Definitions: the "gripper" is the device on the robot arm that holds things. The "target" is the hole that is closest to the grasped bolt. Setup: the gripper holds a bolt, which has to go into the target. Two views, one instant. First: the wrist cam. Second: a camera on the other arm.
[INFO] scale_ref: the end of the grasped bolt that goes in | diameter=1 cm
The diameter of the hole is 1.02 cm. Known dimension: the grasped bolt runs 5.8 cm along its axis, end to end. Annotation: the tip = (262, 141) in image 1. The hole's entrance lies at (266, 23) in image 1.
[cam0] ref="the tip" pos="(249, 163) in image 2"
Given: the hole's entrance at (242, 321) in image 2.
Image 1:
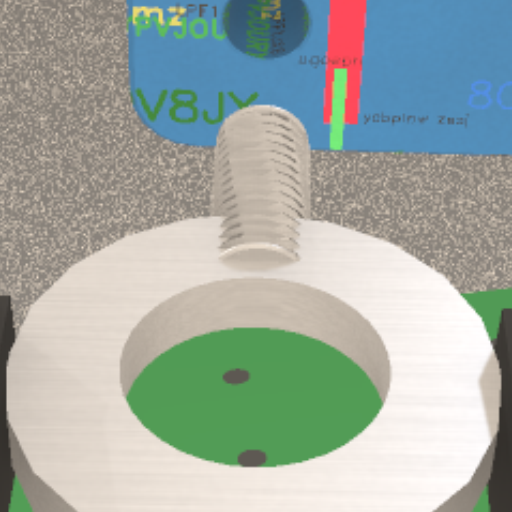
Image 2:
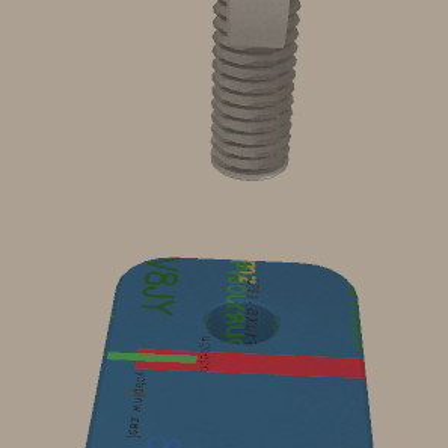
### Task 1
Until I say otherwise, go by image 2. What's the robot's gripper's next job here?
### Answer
It's lined up and straight, so guide it straight in.
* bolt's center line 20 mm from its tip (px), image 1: (258, 263)
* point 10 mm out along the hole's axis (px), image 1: (264, 69)
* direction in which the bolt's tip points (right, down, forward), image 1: [-0.01, -0.58, 0.81]
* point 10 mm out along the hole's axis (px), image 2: (244, 260)
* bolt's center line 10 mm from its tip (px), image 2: (253, 85)
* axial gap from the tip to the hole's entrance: 24 mm
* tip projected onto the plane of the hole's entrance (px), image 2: (242, 321)
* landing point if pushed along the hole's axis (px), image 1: (266, 23)
